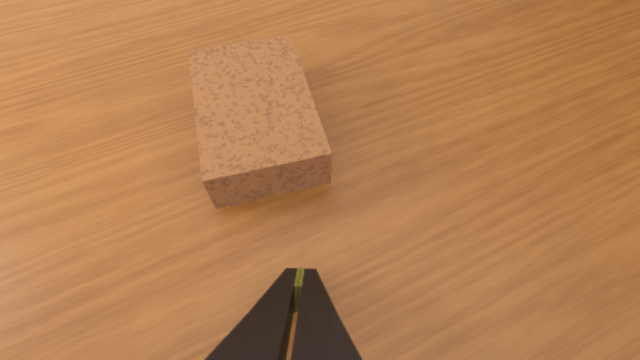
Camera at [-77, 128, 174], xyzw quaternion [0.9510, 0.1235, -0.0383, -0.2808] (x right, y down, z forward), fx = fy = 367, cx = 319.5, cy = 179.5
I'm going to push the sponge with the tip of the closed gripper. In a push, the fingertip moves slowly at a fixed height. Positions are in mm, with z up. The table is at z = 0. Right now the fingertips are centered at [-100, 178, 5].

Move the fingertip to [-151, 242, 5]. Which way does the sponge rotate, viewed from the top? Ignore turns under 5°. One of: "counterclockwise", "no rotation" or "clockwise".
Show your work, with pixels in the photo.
The push goes from [301, 279] to [248, 151].
In the photo, it goes mostly up.
The center of mass is at [256, 114]. Projected to the push's height, it's at [258, 123].
The push's line passes left of the center of mass.
Pushing up, left of the center of mass, turns it clockwise.
Answer: clockwise

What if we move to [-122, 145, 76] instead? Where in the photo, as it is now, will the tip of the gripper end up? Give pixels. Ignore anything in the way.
[174, 293]

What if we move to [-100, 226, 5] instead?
[327, 193]

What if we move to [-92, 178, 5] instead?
[317, 283]
